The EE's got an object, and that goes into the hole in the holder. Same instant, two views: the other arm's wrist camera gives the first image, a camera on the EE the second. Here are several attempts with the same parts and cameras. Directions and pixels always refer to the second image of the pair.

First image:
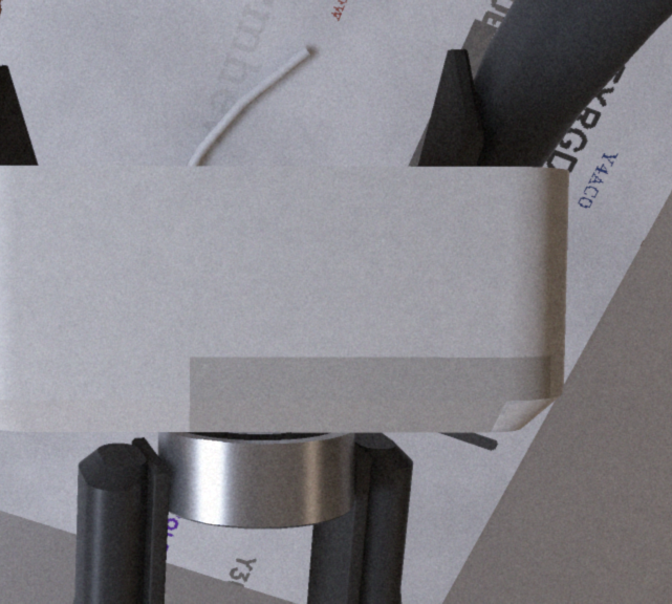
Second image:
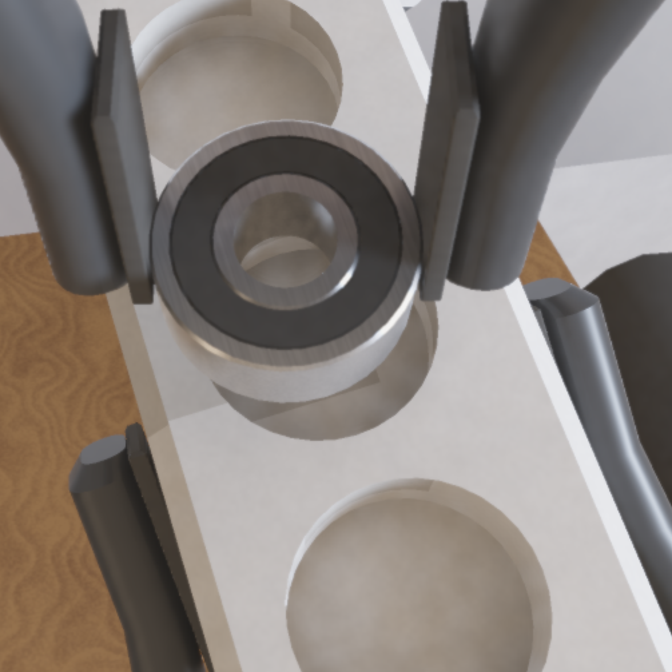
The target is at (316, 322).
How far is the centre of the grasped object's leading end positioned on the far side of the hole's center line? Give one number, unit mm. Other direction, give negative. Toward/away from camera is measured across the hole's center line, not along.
0.7
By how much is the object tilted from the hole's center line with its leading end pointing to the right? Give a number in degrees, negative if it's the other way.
0
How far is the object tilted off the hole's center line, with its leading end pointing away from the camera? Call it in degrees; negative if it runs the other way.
0
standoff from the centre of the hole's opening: 9.1 mm

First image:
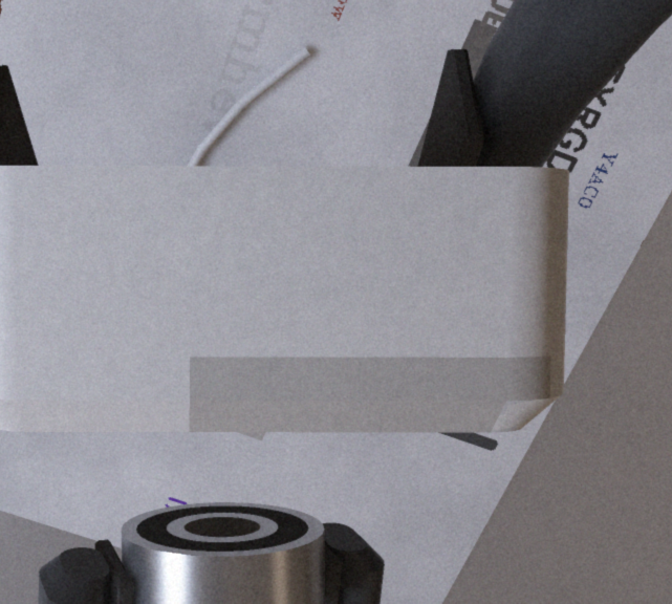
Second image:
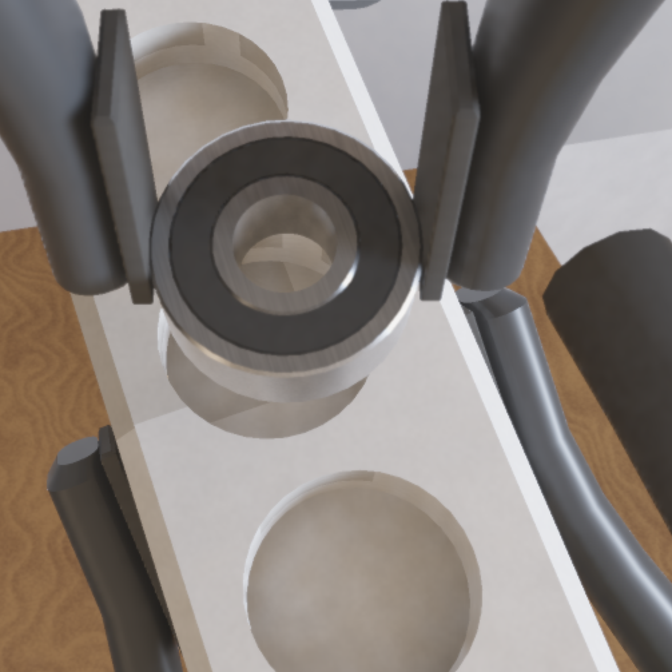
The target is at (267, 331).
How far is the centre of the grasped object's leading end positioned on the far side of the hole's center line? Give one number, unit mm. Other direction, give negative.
-1.8
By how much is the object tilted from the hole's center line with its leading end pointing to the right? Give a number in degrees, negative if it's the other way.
1
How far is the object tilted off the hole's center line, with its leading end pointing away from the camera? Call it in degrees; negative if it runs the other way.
2
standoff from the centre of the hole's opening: 19.8 mm

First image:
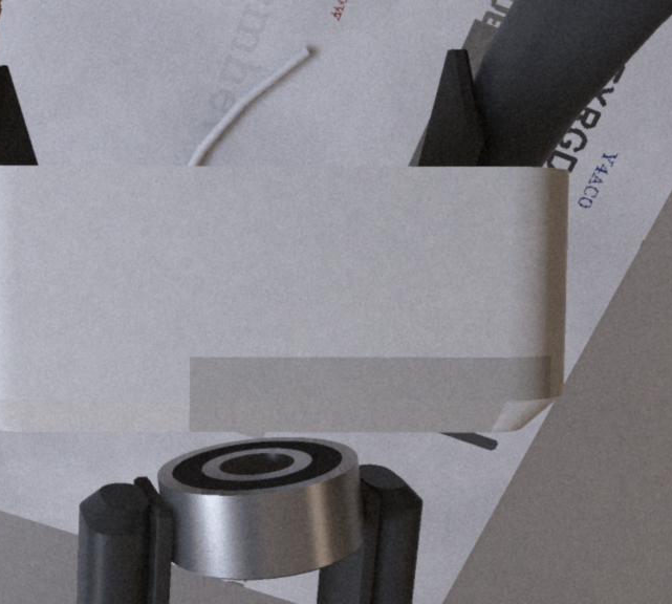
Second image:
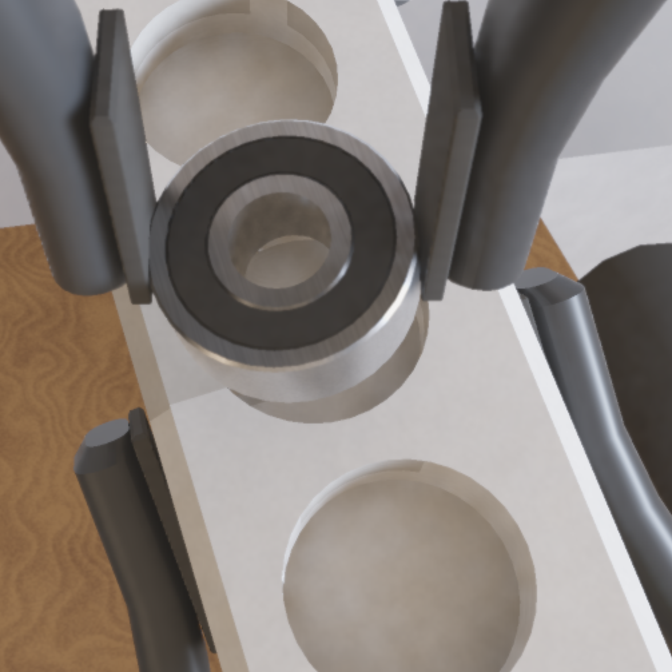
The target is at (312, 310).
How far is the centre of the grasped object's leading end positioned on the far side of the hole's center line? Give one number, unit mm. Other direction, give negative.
-1.9
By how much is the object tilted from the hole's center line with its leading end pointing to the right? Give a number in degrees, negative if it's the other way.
7
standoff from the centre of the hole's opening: 13.1 mm

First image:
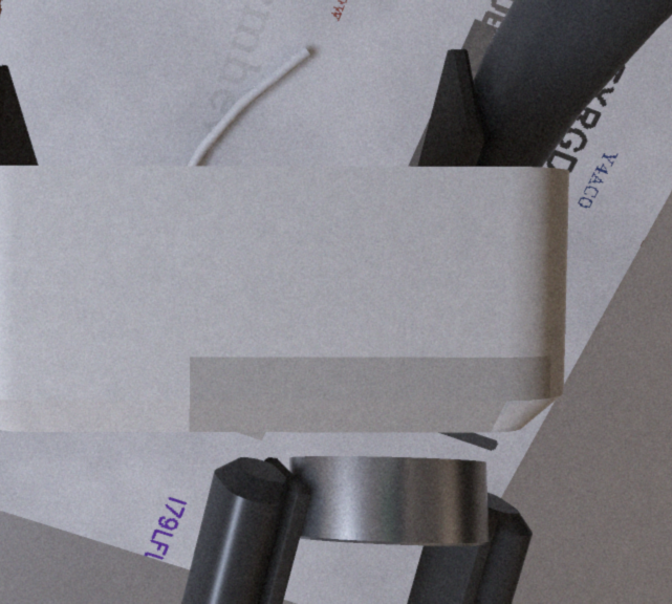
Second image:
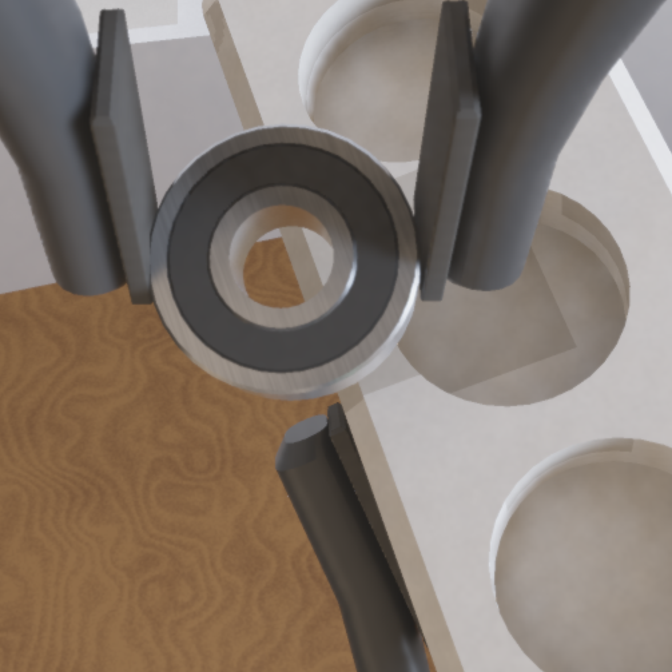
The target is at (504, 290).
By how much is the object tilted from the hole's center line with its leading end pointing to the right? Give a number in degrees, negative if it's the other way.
-3
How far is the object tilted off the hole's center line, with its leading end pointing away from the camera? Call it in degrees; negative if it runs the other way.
14
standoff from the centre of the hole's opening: 13.7 mm
